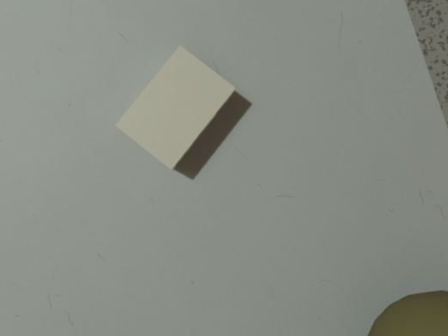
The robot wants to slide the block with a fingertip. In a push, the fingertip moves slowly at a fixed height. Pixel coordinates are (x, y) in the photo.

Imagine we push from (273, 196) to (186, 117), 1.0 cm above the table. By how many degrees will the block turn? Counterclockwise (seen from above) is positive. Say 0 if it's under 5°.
0
